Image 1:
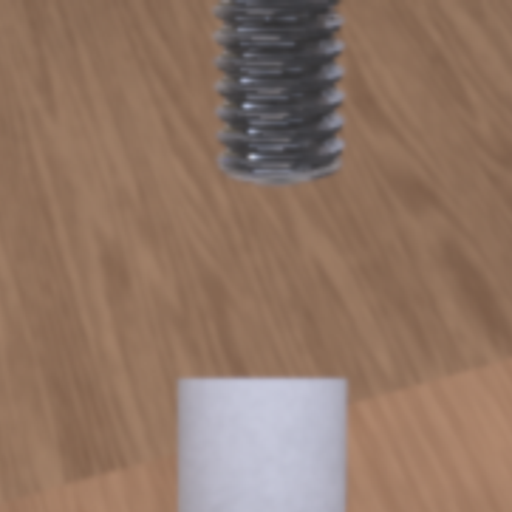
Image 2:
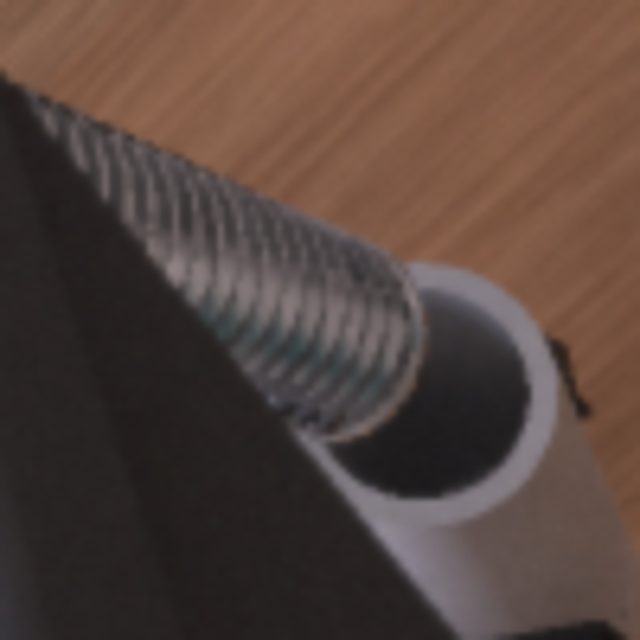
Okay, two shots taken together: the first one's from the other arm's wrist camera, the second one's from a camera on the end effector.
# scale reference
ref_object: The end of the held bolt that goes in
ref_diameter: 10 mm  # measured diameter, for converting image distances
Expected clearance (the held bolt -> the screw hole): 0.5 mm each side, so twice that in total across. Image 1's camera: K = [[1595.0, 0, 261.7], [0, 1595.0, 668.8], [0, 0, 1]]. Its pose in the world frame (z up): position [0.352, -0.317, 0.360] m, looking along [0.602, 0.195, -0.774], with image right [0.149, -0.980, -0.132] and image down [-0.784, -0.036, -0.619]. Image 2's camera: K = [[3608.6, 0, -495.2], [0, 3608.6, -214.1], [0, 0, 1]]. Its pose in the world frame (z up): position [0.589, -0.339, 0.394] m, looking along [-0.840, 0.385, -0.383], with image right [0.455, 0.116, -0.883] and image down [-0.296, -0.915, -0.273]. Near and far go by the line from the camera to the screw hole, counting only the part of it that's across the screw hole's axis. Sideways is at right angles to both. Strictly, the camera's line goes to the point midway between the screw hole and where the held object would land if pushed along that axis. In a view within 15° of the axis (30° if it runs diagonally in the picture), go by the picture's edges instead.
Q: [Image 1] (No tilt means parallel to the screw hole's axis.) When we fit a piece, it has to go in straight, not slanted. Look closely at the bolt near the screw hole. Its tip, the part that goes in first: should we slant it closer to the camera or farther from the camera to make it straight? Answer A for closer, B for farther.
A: A
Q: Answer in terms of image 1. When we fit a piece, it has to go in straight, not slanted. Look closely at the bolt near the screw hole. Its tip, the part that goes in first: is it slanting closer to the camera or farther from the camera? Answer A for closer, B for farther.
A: B
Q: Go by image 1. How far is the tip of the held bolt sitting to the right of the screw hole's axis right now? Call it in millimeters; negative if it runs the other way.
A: 1.4
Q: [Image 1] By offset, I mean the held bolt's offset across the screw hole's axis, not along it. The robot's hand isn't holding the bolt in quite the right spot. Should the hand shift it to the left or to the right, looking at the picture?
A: It should shift it to the left.
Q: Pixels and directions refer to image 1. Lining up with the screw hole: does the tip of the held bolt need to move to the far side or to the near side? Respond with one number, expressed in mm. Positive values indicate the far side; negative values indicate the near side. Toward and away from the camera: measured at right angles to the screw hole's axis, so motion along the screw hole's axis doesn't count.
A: 1.8
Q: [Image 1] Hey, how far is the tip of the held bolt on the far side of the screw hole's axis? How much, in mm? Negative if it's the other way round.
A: -1.8
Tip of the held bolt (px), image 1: (280, 170)
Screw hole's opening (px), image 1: (262, 378)
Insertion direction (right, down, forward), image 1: [0.00, 0.98, 0.18]
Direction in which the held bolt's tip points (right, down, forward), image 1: [0.02, 0.86, 0.52]
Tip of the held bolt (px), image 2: (336, 342)
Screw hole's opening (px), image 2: (418, 393)
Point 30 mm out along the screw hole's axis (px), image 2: (318, 214)
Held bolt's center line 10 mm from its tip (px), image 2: (222, 294)
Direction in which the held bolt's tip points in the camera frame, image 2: [0.67, 0.32, 0.68]
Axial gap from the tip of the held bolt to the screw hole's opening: 15.8 mm
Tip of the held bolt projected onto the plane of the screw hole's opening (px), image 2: (388, 426)
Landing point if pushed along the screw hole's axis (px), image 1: (280, 378)
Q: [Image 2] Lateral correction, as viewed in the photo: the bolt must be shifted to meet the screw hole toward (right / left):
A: Right
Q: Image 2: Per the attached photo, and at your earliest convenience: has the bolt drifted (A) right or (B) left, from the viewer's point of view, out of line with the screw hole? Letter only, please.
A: B
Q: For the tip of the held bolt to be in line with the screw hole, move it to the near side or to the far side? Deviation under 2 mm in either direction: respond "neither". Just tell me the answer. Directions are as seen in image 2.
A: neither
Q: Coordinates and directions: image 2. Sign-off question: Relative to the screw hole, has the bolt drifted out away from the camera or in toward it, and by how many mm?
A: In toward the camera, 0.8 mm
